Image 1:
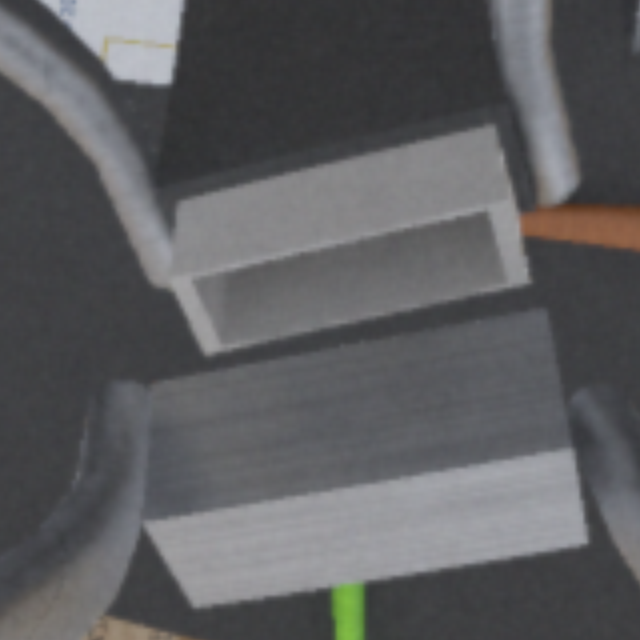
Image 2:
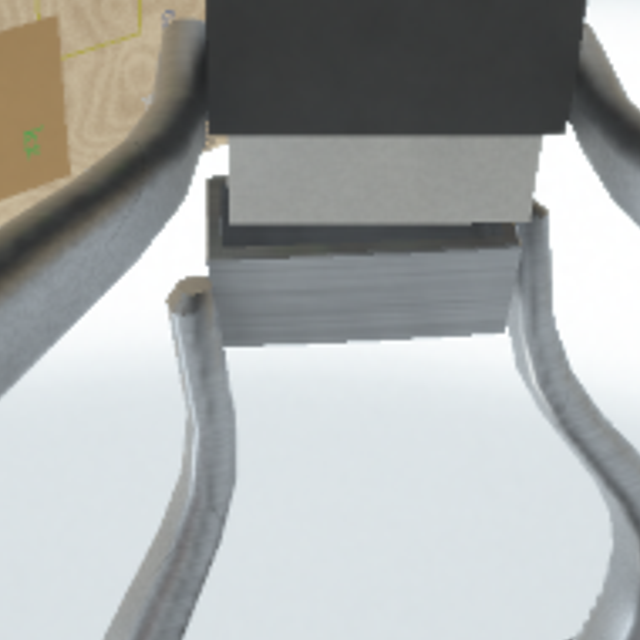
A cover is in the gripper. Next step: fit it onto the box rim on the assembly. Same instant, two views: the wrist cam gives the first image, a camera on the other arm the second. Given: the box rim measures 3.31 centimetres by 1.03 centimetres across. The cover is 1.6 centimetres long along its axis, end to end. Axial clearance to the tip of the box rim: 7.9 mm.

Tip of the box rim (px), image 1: (350, 280)
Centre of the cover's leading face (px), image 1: (361, 393)
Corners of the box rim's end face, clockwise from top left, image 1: (168, 279), (507, 199), (529, 283), (205, 354)
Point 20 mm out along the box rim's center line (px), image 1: (353, 430)
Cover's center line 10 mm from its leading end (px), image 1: (367, 478)
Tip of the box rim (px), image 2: (377, 194)
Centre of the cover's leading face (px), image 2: (360, 210)
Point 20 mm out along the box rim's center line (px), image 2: (367, 324)
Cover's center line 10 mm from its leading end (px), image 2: (356, 266)
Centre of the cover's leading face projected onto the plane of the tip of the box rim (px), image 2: (363, 156)
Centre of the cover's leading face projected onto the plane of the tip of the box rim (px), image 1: (359, 337)
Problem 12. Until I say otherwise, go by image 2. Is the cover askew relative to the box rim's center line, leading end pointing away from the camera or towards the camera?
Towards
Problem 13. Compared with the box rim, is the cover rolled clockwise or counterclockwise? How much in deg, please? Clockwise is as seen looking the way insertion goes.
3° clockwise
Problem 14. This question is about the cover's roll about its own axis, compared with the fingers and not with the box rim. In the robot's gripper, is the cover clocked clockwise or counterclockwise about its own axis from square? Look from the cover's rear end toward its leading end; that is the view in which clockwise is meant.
Counterclockwise
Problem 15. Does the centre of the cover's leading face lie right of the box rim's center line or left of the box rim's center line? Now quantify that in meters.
0.0019 m left
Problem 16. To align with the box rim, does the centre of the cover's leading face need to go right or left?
Right
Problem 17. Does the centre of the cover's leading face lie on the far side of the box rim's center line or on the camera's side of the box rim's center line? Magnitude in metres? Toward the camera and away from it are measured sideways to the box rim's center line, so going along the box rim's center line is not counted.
0.0072 m to the far side
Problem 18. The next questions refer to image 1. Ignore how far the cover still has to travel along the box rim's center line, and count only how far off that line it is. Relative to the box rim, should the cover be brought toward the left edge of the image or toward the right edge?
It should be brought toward the left edge.
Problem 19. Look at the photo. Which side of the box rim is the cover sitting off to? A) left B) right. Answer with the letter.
B
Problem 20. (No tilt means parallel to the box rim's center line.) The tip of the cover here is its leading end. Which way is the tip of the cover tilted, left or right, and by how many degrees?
Left, 2 degrees
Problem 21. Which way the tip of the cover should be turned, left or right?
It should be turned to the right.
